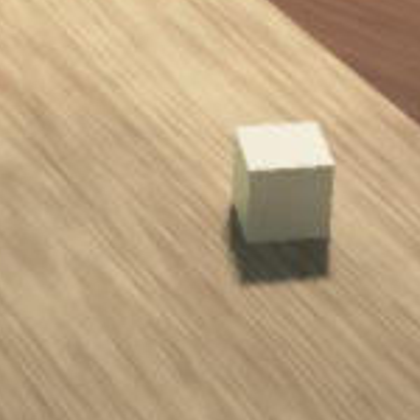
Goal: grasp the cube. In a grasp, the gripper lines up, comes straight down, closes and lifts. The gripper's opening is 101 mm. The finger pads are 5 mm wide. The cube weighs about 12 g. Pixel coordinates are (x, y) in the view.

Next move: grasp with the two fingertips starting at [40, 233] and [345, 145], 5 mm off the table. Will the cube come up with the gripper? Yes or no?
No
